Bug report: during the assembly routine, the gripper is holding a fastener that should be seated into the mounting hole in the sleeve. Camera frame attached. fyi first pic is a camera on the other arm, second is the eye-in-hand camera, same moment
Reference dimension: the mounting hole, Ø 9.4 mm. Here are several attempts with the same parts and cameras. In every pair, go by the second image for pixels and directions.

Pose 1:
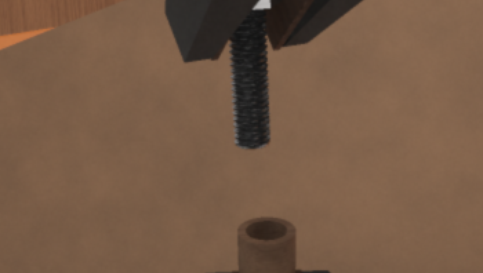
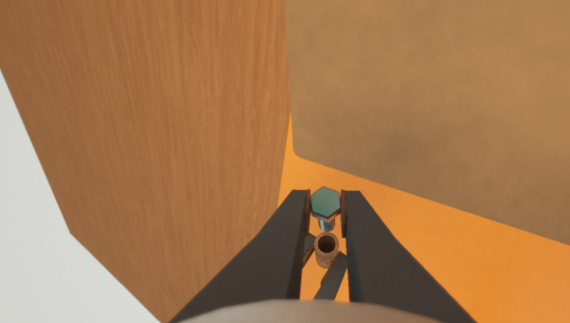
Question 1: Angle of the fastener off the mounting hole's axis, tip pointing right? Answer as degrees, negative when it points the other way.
1
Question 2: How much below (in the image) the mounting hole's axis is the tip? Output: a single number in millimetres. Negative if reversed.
-5.4
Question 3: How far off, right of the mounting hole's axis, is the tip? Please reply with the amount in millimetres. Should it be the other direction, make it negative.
0.3
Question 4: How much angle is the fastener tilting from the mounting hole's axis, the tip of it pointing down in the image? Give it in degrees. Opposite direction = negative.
0
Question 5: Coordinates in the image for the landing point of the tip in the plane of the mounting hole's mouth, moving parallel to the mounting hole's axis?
(326, 233)

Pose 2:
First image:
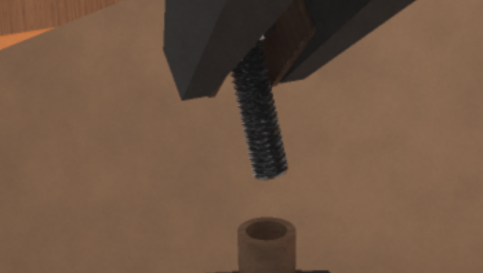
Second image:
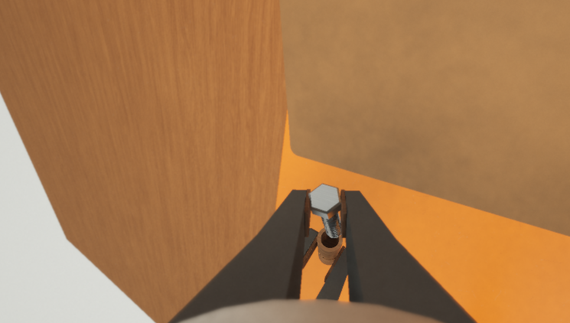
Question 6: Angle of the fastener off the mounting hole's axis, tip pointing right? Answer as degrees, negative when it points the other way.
8
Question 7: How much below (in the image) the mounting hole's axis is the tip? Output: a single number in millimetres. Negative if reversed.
-0.9
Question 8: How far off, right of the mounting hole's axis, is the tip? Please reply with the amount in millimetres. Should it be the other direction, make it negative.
2.0
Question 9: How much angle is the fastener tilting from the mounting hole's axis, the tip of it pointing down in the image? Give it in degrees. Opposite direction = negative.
9
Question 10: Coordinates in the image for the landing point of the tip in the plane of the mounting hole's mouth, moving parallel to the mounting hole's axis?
(333, 237)

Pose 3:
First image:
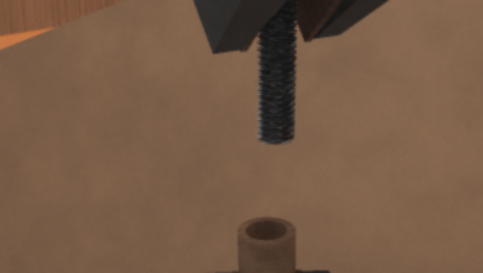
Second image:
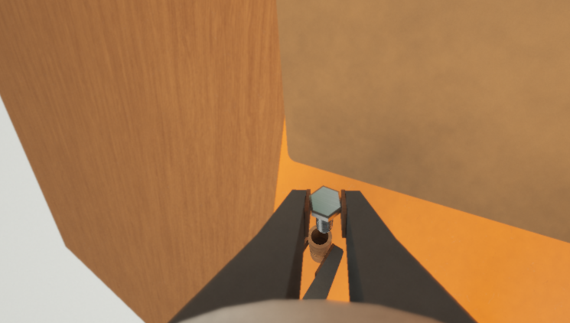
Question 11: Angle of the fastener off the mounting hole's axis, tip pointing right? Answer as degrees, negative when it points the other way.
-1
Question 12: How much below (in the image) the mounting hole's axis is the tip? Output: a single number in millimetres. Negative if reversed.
0.3
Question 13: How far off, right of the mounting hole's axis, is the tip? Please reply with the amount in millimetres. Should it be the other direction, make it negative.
2.4
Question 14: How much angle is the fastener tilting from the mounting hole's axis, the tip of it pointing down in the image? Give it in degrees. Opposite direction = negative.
0
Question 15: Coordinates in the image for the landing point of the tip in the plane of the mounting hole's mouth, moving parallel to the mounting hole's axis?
(324, 236)

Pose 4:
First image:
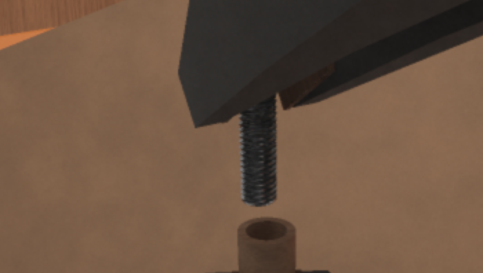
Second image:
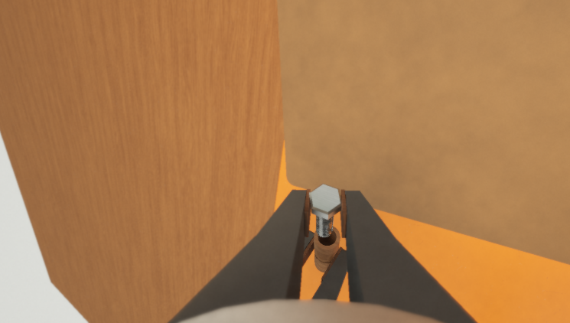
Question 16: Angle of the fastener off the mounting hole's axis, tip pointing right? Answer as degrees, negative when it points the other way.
0
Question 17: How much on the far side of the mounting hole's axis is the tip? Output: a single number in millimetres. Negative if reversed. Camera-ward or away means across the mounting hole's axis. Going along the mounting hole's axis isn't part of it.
0.3
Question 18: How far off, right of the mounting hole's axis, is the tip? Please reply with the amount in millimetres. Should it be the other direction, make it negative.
-1.6
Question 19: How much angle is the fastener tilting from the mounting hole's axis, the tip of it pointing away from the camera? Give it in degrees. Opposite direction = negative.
0
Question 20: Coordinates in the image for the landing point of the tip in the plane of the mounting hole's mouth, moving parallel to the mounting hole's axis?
(324, 235)

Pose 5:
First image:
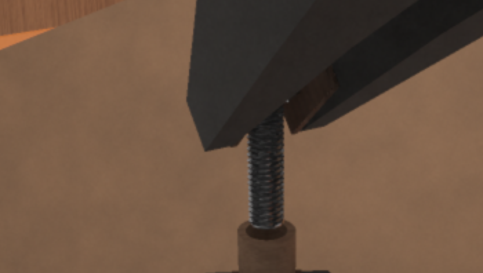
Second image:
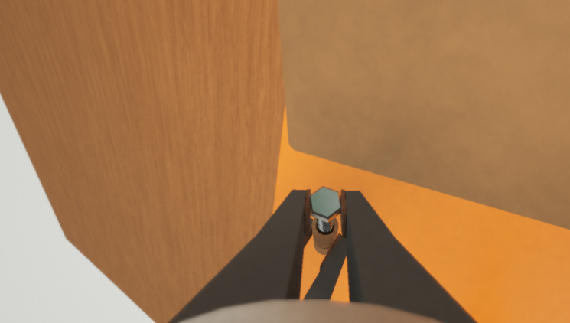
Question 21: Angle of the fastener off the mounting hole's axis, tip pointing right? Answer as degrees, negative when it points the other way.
0
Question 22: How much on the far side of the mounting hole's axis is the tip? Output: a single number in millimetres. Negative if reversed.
0.0
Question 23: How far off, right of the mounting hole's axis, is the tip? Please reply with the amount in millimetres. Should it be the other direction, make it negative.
0.0
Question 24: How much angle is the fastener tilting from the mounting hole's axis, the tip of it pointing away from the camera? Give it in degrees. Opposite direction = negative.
0
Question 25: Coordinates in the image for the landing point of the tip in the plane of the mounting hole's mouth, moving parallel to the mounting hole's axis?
(325, 225)

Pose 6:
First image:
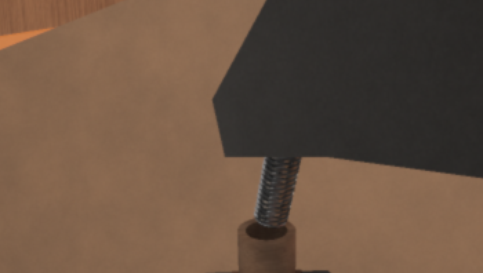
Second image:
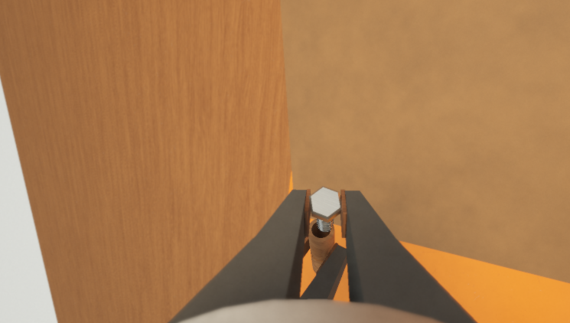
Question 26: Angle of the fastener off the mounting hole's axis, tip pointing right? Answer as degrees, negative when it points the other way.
-1
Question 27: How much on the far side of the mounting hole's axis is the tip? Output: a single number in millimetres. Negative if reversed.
1.5
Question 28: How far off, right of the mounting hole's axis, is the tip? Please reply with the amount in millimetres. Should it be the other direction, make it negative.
2.2
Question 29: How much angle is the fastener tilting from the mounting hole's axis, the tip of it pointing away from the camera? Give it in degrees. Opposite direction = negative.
15
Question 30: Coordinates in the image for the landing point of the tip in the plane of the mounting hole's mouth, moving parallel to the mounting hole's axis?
(325, 226)
